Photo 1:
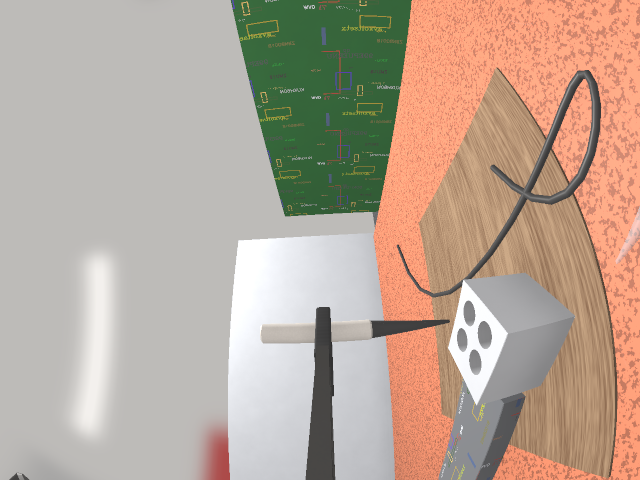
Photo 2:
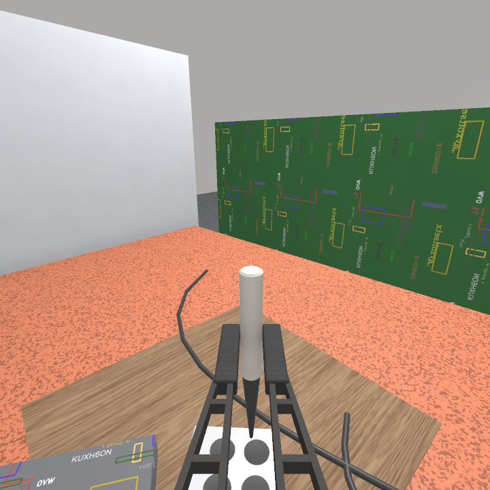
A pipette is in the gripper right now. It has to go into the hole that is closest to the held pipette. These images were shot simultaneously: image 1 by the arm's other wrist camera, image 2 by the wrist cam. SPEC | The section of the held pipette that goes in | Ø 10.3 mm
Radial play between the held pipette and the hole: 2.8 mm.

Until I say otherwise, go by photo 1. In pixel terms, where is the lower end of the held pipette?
(449, 321)
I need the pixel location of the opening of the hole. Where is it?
(469, 313)
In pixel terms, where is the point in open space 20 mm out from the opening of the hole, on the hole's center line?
(440, 317)
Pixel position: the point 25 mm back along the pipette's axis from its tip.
(410, 325)
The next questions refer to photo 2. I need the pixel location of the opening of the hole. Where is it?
(256, 451)
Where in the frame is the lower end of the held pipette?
(251, 436)
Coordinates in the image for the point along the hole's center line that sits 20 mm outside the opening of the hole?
(256, 428)
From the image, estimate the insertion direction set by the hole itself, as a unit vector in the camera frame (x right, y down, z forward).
[0.00, 0.94, 0.33]
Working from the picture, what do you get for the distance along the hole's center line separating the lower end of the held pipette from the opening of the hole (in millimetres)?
13
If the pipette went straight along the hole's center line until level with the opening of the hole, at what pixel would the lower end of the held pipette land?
(251, 452)
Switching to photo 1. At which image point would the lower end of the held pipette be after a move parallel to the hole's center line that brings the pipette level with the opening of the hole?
(468, 318)
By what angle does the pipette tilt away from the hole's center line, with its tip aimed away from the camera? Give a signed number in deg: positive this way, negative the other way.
0
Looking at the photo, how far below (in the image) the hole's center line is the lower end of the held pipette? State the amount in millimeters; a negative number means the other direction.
3
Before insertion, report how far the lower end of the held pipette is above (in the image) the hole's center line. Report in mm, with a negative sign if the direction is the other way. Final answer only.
-3
